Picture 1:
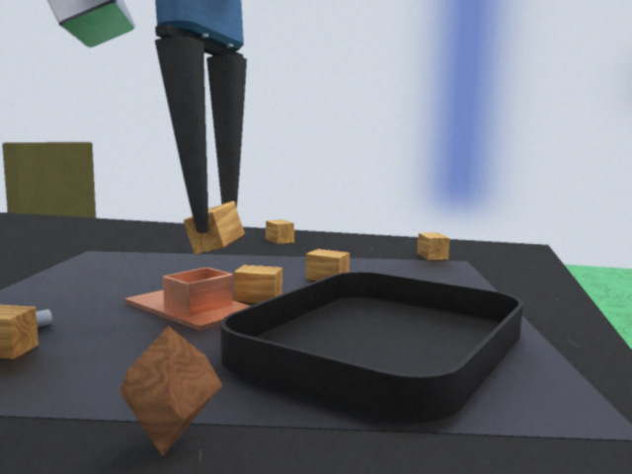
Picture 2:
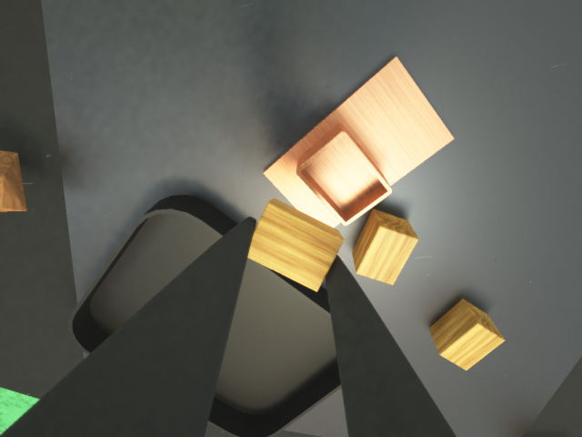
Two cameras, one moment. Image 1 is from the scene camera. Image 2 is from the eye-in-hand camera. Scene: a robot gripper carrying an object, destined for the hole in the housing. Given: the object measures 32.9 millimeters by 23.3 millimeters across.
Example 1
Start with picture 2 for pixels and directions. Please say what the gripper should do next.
Swing the object's tail end 3° left and 18° away from the camera, pivoting on its leading end. Roll it 23° clockwise, as seen from its tail end. Move the object 25.2 mm right and 15.6 mm towards the camera. Then guide it straight in.
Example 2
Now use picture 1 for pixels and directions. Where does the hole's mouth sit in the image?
(198, 275)
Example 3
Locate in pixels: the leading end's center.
(220, 244)
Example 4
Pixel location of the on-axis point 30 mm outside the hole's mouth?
(197, 234)
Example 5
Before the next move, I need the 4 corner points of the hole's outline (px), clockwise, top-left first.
(165, 276), (206, 267), (229, 273), (188, 282)
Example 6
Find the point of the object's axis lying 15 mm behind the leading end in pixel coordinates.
(213, 223)
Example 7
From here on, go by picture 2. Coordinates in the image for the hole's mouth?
(344, 181)
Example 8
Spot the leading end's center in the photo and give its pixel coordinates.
(294, 236)
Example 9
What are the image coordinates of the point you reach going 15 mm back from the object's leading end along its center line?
(293, 242)
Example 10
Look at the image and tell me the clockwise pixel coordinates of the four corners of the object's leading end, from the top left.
(274, 199), (336, 230), (314, 272), (253, 242)
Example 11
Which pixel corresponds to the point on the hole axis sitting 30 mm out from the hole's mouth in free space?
(350, 204)
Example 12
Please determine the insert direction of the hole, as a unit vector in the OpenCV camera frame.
[0.06, -0.42, 0.91]
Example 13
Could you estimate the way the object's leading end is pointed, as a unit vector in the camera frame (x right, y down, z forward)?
[0.04, -0.12, 0.99]
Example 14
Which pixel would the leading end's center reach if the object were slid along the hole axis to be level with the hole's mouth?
(297, 212)
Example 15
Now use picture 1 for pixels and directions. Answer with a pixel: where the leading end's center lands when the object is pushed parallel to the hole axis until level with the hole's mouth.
(221, 282)
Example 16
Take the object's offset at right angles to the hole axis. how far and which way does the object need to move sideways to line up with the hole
16.2 mm left
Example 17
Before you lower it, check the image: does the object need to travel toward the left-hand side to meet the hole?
Yes
